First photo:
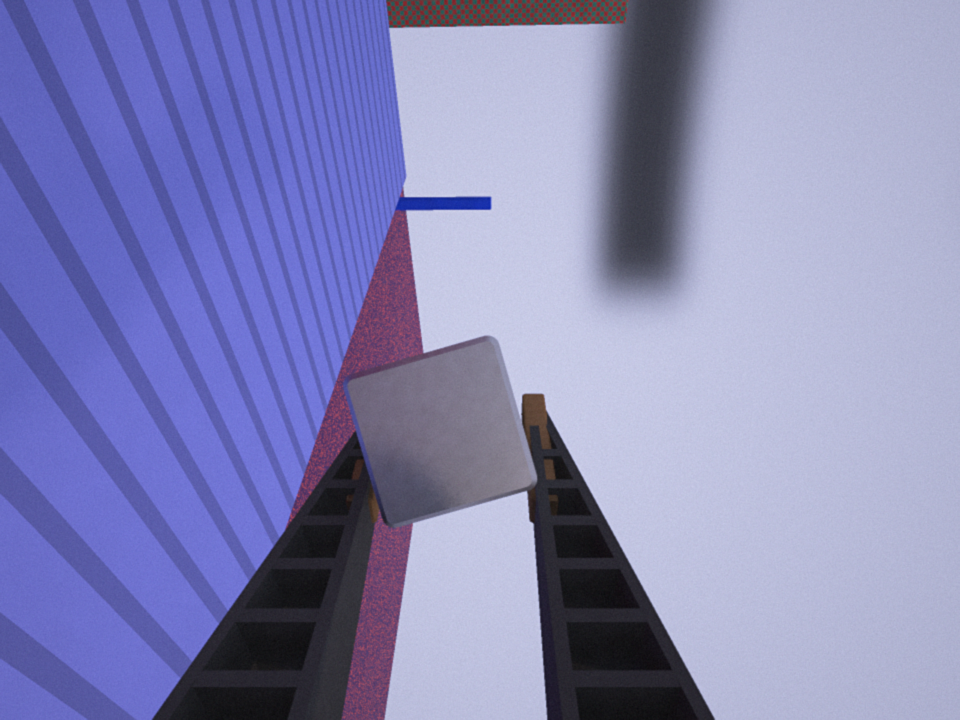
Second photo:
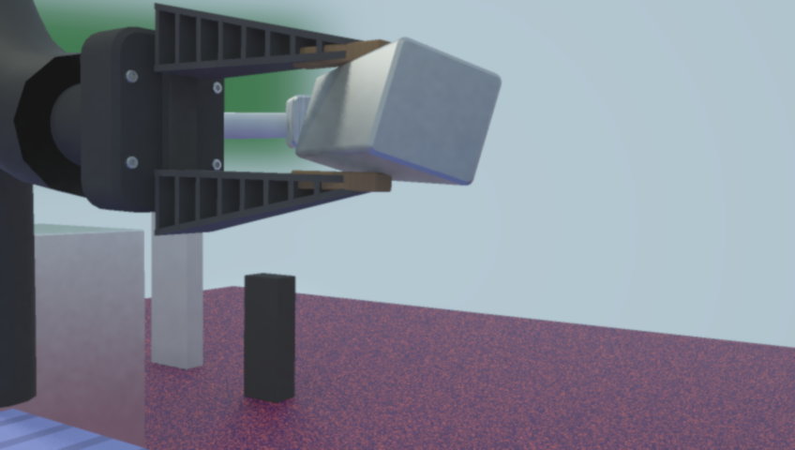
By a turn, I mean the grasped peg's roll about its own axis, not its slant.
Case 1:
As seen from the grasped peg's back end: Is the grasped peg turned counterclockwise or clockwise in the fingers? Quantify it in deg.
counterclockwise, 16°

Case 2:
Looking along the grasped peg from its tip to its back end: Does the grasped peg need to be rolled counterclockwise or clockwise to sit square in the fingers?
counterclockwise

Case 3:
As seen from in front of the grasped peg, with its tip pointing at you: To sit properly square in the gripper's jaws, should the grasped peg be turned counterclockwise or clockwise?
counterclockwise

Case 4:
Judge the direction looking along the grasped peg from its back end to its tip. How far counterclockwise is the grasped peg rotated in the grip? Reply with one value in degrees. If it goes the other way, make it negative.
16
